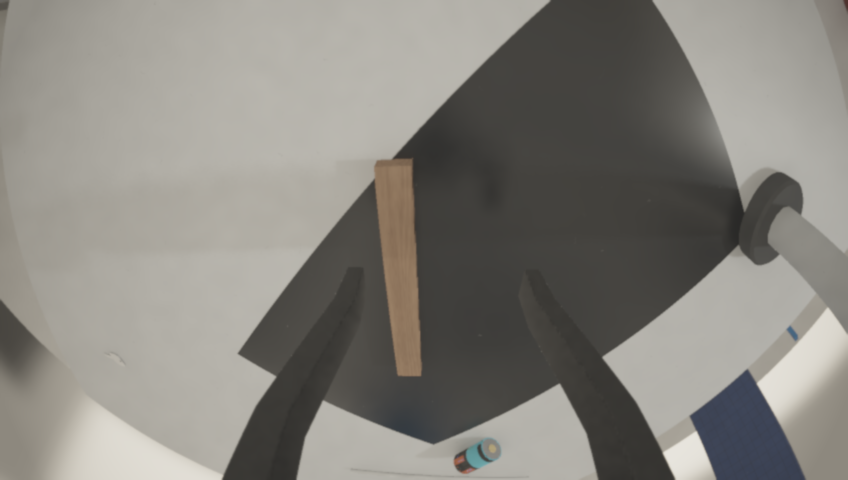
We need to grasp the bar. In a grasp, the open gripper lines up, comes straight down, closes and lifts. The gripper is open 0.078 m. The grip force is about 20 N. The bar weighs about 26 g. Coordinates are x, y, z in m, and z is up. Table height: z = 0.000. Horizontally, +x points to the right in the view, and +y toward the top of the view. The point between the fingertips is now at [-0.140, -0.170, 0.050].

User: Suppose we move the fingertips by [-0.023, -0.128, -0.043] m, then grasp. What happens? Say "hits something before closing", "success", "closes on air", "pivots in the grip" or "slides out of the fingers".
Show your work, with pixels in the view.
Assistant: Open fingertips: [363, 364] and [455, 367]
Their height above the table: 0.007 m
Way in: clear.
The fingers overlap it by 0.005 m from their tips.
Width at the pads: 0.019 m
Once gripped, the pads press on it head-on.
Weight: about 26 g
Center of mass: [402, 292], 0.084 m horizontally from the middle of where it's gripped
The pads can hold that.
Answer: success

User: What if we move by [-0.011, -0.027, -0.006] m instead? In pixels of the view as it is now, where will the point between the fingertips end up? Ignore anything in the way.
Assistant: [422, 314]

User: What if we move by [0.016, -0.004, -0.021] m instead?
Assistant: [472, 263]
